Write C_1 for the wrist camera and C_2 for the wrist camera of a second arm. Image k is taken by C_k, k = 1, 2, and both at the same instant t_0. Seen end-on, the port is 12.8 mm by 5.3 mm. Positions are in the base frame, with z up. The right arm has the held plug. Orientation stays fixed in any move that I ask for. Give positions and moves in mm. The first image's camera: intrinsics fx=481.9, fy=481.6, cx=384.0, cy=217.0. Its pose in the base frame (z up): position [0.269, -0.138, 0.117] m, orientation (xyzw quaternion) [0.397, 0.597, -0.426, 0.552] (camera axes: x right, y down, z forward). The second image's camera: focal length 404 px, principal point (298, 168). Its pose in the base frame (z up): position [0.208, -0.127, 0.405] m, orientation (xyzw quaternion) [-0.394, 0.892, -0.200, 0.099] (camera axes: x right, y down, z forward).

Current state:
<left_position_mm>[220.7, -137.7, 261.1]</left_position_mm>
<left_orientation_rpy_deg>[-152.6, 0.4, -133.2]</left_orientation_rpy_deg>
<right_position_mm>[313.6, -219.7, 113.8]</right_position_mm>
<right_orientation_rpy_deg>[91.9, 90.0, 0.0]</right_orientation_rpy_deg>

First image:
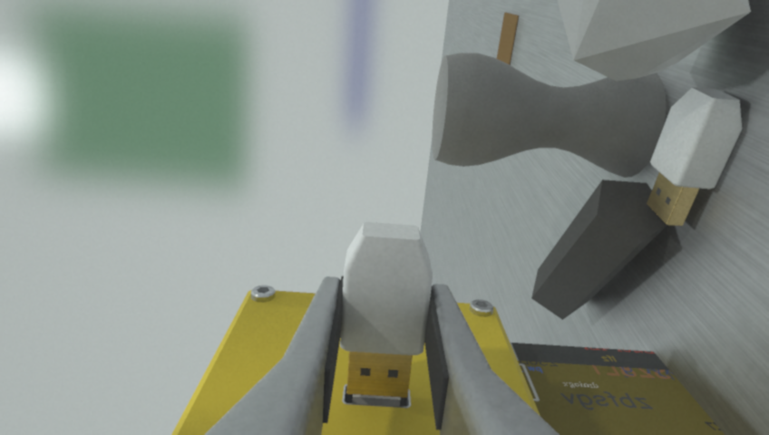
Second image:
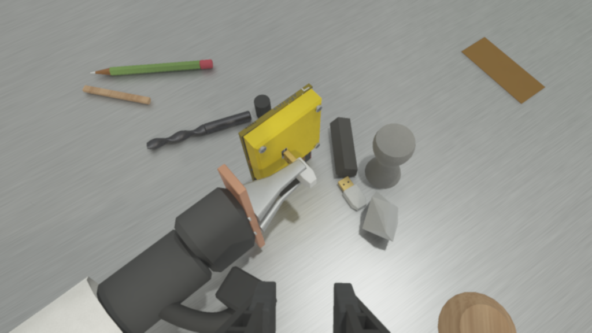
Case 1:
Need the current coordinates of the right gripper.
[313.6, -219.7, 113.8]
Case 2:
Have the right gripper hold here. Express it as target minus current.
[0.0, 0.0, 0.0]
